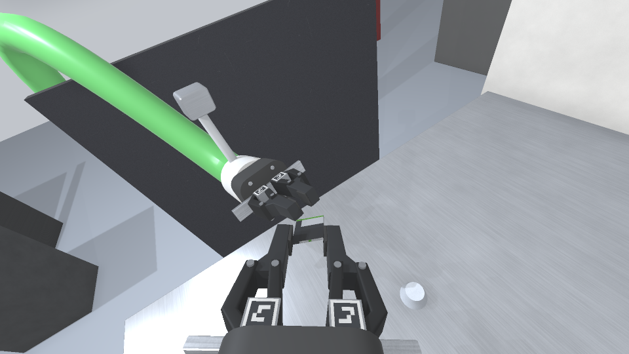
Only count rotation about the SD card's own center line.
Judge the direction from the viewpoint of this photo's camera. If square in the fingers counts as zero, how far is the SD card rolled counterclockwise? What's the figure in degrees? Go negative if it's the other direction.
14
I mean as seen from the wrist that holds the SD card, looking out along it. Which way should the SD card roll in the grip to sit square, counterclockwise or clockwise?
Clockwise
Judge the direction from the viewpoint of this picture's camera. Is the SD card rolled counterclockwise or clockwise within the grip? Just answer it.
Counterclockwise
